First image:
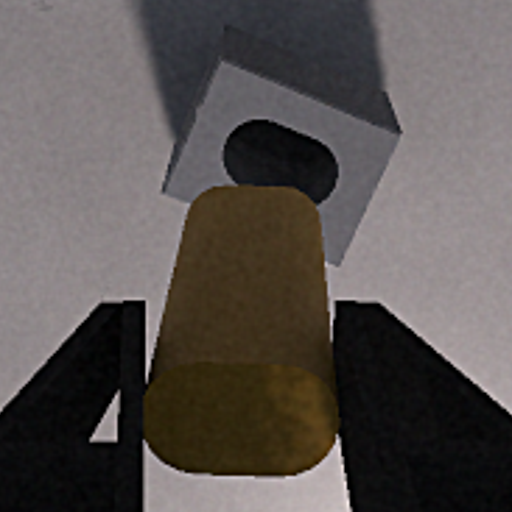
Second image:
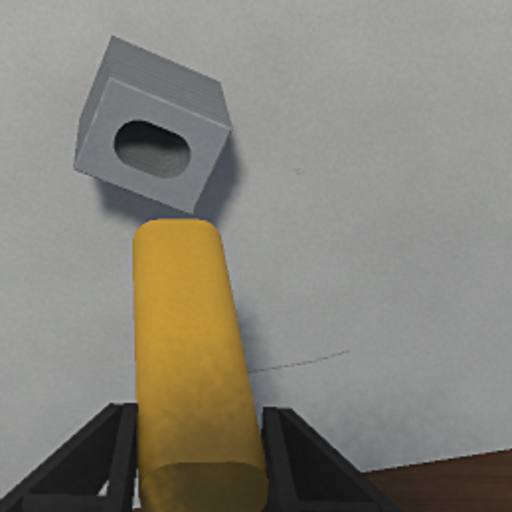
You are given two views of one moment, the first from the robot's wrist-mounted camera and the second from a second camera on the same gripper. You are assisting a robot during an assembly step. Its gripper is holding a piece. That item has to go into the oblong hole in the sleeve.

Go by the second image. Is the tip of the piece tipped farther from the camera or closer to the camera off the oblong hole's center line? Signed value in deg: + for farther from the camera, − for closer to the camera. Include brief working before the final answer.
If it were straight, the piece would be seen about 26° from end-on
It's seen about 27° from end-on
Its tail end leans 27 - 26 = 1° farther from the camera, so its tip points closer to the camera
=> -1

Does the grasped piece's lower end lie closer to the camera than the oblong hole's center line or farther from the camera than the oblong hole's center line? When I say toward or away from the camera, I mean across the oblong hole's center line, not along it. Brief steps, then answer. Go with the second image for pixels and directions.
The second image: tip at [177, 244], oblong hole at [152, 149]
The first image: tip at [253, 225], oblong hole at [280, 164]
Let g be the gap along the axis, d the offset away from the second image's camera, and s the offset to the right in the second image
s ≈ 3.0 mm
In the second image it looks 14.7 mm out along the axis: 0.35 g + 0.94 d - 0.02 s = 14.7
In the first image it looks 6.4 mm out along the axis: 0.22 g - 0.98 d + 0.03 s = 6.4
Solving: g = 37.1 mm, d = 1.9 mm
=> Farther

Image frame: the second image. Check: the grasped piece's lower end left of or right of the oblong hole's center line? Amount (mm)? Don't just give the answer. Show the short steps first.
Tip at [177, 244], oblong hole at [152, 149]
Gap along the axis ≈ 37.5 mm
Pushed straight in, it lands at [168, 158]
Its miss has a component of 15.6 px right
Scale that way ≈ 5.26 px/mm
Offset = 15.6 / 5.26 = 3.0 mm
=> Right, 3.0 mm

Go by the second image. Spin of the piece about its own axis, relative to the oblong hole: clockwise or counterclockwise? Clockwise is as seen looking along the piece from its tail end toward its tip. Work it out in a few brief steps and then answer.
Across its tip, its midline runs from [132, 244] to [221, 244]
Matched to the oblong hole, that would run from [135, 229] to [217, 259]
So it's rolled about 22° counterclockwise
=> Counterclockwise

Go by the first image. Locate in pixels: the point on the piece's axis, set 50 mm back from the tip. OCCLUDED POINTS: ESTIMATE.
[242, 379]

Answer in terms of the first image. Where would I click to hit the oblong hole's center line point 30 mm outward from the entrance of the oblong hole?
[282, 223]

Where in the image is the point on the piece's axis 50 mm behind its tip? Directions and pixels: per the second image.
[199, 441]

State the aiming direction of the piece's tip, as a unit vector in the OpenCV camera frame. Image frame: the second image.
[-0.07, -0.55, 0.83]

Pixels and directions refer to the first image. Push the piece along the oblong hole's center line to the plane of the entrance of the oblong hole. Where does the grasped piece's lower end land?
[256, 151]
